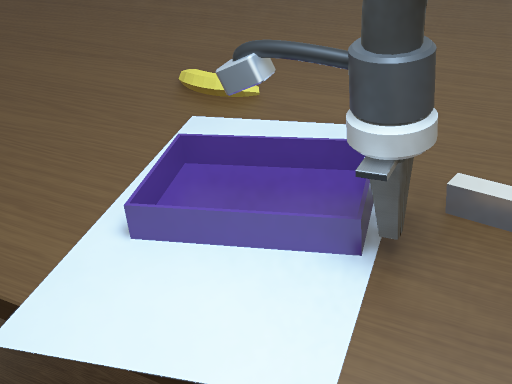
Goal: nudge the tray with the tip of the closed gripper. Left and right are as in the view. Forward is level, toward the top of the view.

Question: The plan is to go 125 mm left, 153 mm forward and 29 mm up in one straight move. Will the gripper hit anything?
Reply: Yes
